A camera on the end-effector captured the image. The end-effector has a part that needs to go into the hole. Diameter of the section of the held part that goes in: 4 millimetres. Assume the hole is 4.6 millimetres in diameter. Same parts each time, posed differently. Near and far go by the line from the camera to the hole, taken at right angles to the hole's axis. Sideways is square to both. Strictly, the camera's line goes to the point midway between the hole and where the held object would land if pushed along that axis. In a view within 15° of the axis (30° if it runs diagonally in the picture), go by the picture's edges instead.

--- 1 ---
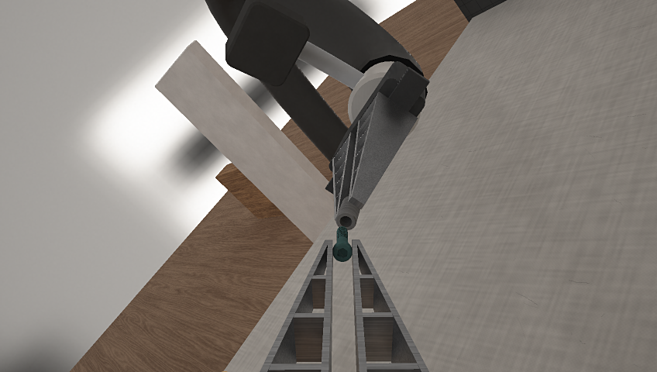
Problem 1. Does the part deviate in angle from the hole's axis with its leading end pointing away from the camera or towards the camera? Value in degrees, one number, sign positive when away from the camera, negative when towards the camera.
14

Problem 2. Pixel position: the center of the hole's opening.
(345, 221)

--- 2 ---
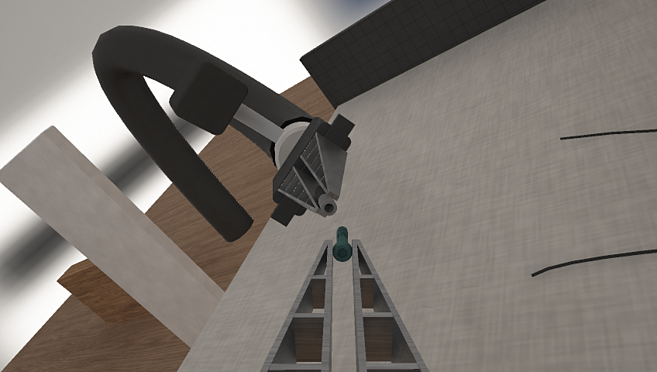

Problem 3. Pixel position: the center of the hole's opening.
(329, 208)
